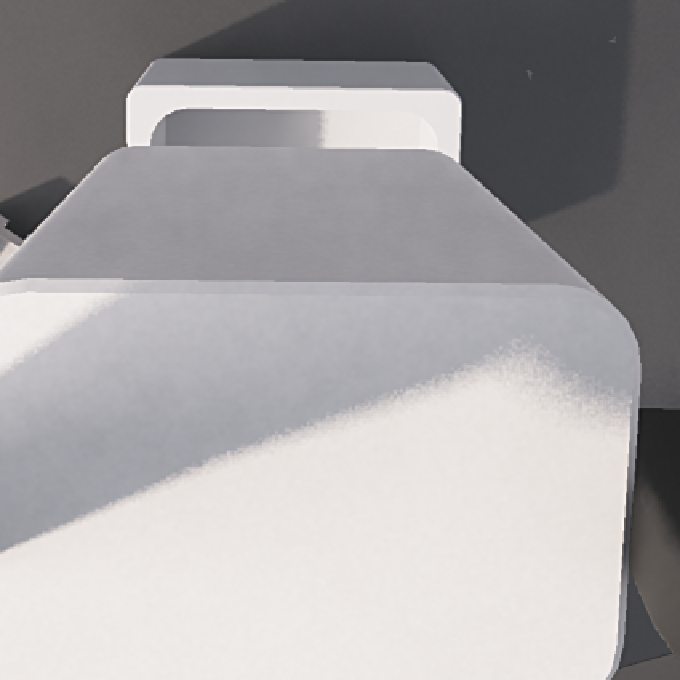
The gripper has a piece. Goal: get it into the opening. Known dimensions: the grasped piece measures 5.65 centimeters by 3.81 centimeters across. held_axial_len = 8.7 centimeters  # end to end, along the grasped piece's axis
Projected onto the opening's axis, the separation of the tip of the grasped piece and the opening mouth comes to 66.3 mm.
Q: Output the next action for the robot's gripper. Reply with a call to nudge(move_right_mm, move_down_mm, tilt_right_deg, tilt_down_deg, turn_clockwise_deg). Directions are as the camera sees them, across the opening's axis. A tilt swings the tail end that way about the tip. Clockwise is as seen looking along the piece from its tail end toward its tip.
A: nudge(2.4, 6.7, -1, 5, 0)
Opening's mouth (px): [293, 205]
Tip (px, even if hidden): [279, 272]
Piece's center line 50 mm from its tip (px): [284, 374]
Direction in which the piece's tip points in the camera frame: [-0.02, -0.16, 0.99]
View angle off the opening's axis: 15°
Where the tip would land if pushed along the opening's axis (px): [281, 173]
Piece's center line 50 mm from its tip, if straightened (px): [277, 409]
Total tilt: 5°
